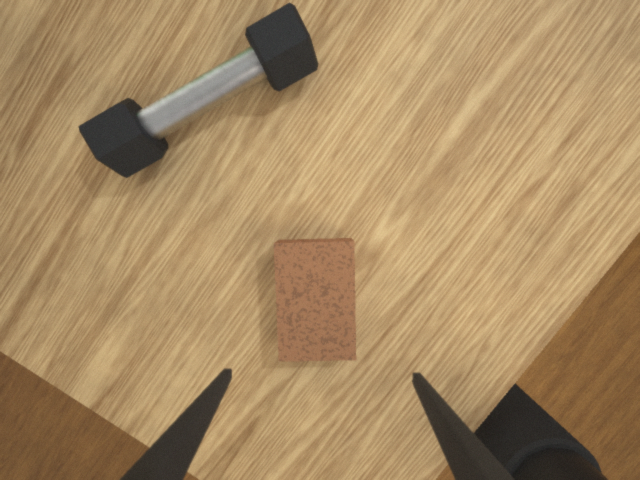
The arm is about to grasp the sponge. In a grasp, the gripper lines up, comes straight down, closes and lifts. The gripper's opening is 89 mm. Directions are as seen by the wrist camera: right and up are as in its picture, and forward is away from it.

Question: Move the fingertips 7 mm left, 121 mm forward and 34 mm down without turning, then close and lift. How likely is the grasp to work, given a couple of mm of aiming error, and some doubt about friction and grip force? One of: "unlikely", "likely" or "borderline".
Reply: borderline
